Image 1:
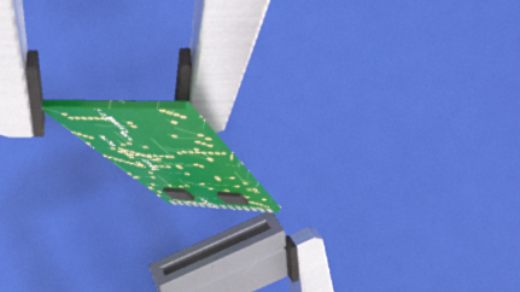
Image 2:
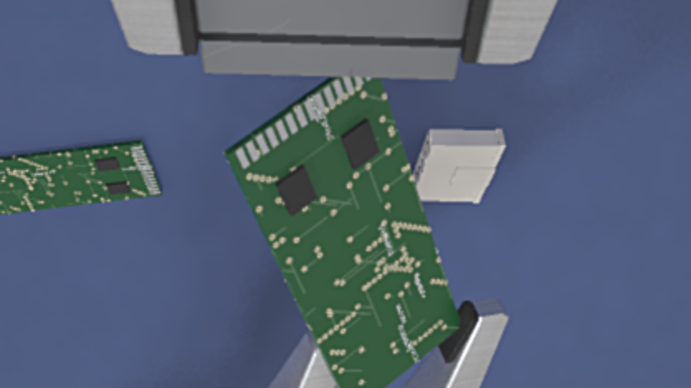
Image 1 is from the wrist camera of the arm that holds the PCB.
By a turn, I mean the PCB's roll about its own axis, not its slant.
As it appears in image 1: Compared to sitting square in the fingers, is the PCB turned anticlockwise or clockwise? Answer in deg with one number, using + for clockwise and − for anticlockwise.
12
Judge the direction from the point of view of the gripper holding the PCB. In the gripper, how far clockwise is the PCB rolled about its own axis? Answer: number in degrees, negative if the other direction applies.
12
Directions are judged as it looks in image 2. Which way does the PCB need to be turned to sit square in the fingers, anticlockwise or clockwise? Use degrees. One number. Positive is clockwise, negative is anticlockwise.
12
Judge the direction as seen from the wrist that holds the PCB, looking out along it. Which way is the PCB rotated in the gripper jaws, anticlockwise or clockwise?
Clockwise
